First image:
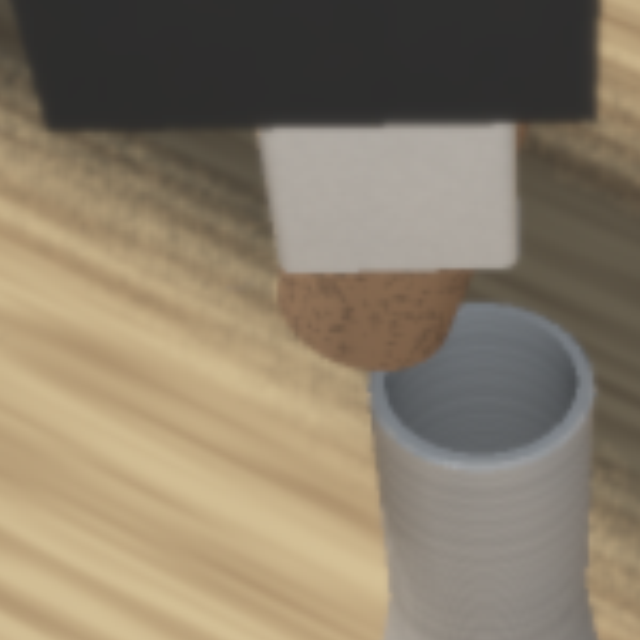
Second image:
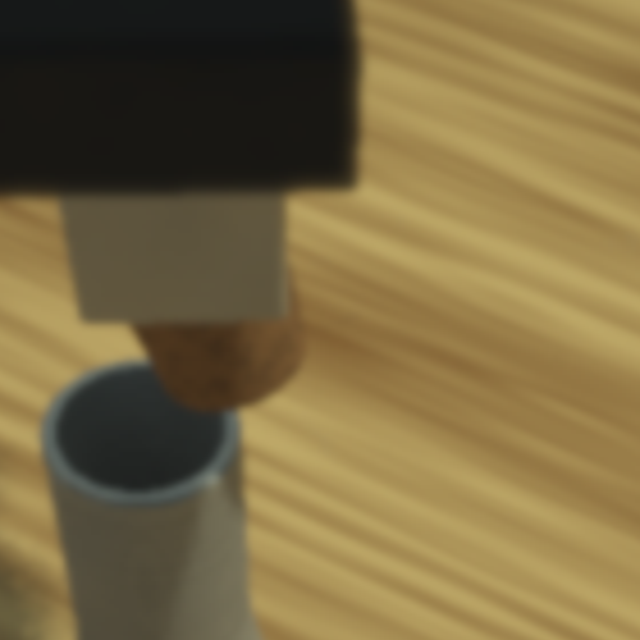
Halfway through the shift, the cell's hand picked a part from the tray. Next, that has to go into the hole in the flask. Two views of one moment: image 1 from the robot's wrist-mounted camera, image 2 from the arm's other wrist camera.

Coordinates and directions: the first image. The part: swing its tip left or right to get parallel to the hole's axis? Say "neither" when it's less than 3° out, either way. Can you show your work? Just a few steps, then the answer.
Tip at (365,305)
10 mm back along its center line: (389,205)
If it were straight, that would be at (353,201)
The difference has a component of 34.7 px right
At about 14.49 px/mm, that's 34.7 / 14.49 = 2.4 mm
Its top leans asin(2.4 / 10) = 14° that way, so its tip points left
So: Right

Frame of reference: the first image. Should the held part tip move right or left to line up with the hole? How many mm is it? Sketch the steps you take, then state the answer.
Tip at (365,305), hole at (481,380)
Gap along the axis ≈ 8.5 mm
Pushed straight in, it lands at (373,384)
Its miss has a component of 108.0 px left
Scale that way ≈ 12.9 px/mm
Offset = 108.0 / 12.9 = 8.4 mm
So: Right, 8.4 mm
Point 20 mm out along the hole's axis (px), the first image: (474,182)
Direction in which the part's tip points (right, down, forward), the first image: [-0.29, 0.54, 0.79]
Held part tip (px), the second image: (233,354)
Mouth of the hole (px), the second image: (141,427)
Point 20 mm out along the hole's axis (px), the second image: (119,251)
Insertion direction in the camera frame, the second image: [-0.05, 0.55, 0.83]
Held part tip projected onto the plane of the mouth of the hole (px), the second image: (236,424)

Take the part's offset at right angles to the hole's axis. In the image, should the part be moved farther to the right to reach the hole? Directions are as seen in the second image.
No
